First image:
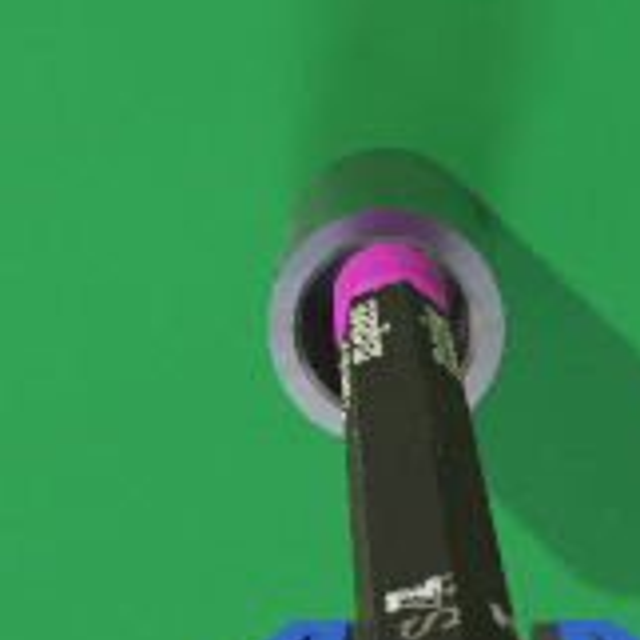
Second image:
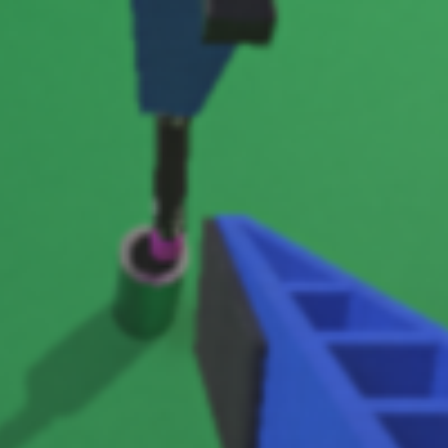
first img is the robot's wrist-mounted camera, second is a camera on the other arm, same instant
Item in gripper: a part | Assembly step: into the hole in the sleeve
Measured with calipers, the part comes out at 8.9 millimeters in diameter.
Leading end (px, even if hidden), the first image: [388, 294]
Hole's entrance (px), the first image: [385, 330]
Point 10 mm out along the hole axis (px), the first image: [386, 358]
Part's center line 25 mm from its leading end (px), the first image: [402, 399]
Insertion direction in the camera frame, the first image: [0.00, -0.41, 0.91]
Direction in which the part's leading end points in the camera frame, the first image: [-0.04, -0.49, 0.87]
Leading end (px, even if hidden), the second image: [168, 248]
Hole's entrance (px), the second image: [154, 253]
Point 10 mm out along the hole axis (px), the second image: [157, 234]
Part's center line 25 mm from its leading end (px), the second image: [169, 201]
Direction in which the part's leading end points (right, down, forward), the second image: [0.09, 0.46, 0.88]
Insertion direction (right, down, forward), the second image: [0.00, 0.50, 0.87]
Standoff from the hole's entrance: 3 mm
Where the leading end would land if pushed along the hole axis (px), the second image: [166, 255]
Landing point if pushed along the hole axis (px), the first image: [388, 286]
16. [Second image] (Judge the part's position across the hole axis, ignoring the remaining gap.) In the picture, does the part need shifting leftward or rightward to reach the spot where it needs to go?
It needs shifting leftward.
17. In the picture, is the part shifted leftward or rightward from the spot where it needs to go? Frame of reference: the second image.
It's shifted rightward.
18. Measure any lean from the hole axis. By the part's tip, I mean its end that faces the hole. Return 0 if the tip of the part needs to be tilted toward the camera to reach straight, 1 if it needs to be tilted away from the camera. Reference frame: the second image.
0
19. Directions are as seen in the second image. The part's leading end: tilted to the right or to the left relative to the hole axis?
Right
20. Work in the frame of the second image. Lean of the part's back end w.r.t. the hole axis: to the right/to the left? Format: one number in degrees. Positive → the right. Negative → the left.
-5
